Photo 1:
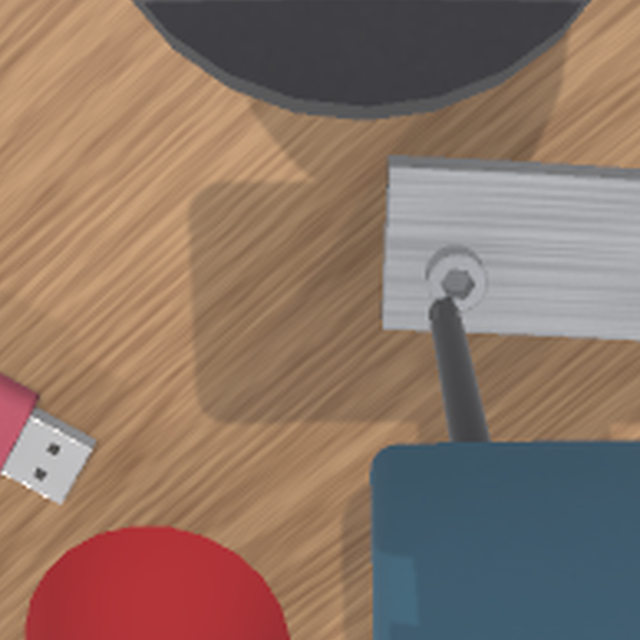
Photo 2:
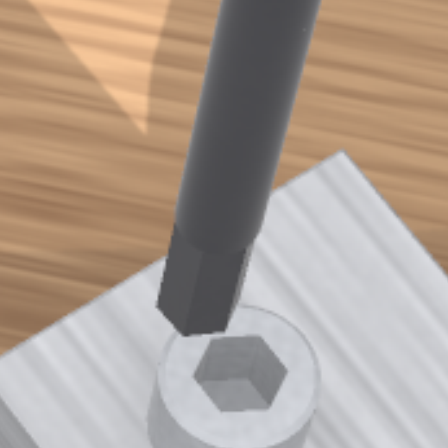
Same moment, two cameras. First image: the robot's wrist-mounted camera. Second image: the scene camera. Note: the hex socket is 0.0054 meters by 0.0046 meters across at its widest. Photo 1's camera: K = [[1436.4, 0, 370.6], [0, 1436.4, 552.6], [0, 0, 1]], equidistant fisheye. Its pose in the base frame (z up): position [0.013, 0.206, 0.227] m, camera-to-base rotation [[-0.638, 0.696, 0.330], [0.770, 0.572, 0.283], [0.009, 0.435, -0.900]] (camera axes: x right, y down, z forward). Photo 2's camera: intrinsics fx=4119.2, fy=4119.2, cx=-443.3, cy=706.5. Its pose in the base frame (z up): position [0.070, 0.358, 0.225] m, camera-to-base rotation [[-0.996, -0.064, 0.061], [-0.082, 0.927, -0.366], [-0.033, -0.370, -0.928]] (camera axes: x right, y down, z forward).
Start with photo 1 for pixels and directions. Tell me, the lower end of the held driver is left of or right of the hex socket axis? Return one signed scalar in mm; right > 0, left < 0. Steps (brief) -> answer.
Tip at (443,310), hex socket at (457,284)
Gap along the axis ≈ 6.9 mm
Pushed straight in, it lands at (441,297)
Its miss has a component of 19.0 px left
Scale that way ≈ 6.62 px/mm
Offset = 19.0 / 6.62 = 2.9 mm
Final answer: -2.9
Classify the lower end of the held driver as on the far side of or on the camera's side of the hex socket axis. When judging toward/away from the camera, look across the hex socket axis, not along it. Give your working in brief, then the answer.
Photo 1: tip at (443,310), hex socket at (457,284)
Photo 2: tip at (197,304), hex socket at (240,373)
Let g be the gap along the axis, d the offset away from photo 1's camera, and s the offset to the right in photo 1
s ≈ -2.9 mm
In photo 1 it looks 3.2 mm out along the axis: 0.27 g + 0.96 d + 0.02 s = 3.2
In photo 2 it looks 3.1 mm out along the axis: 0.46 g - 0.81 d - 0.37 s = 3.1
Solving: g = 6.9 mm, d = 1.4 mm
Final answer: far side
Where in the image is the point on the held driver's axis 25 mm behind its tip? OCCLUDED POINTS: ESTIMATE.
(454,363)
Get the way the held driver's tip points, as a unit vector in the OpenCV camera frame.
[-0.01, -0.43, 0.90]
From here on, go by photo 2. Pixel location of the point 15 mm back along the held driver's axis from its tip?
(230,168)
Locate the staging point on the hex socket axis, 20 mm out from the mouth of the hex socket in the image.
(287,200)
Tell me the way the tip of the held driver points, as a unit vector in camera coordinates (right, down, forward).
[0.03, 0.37, 0.93]
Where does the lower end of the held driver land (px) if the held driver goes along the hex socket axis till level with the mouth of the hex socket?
(183,361)
